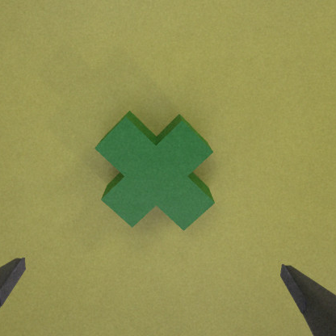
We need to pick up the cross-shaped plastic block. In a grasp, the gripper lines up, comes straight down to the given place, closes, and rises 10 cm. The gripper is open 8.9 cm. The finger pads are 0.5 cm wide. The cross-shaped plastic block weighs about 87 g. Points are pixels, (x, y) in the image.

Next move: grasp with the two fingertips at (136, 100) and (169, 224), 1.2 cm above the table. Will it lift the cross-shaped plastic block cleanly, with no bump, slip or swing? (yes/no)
yes
